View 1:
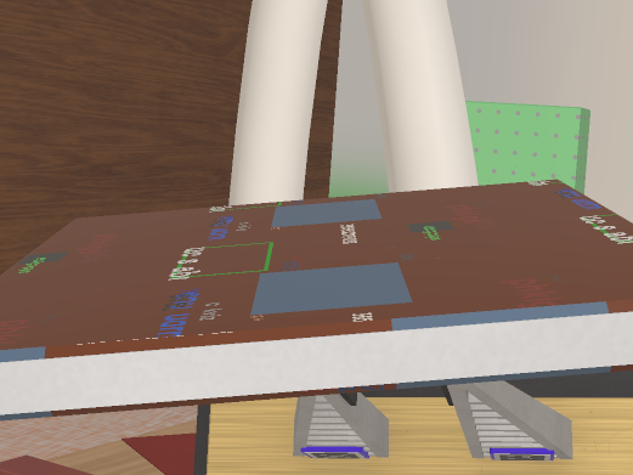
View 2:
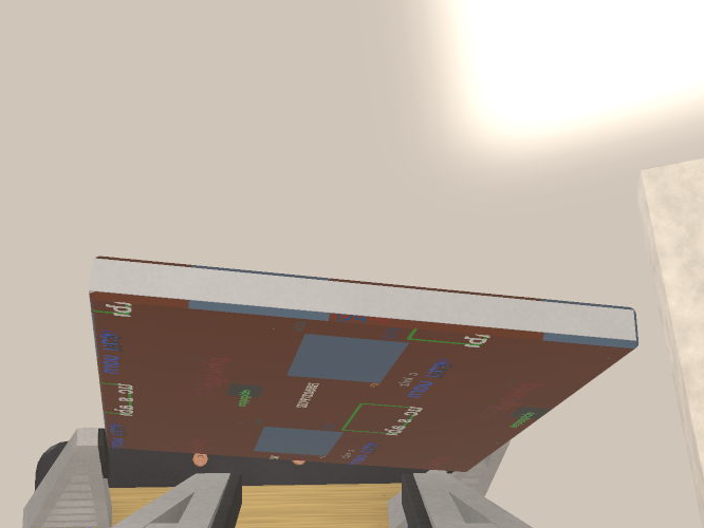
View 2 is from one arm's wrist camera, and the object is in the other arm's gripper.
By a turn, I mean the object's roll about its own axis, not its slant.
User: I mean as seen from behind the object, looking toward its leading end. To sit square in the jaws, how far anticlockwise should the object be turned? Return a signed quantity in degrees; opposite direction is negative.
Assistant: -5

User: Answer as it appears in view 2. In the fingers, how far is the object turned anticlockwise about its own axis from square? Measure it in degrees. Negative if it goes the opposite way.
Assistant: -5

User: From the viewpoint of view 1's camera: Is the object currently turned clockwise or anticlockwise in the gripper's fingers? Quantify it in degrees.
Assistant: anticlockwise, 5 deg

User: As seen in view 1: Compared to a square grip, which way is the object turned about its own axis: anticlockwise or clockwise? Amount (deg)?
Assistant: anticlockwise, 5 deg
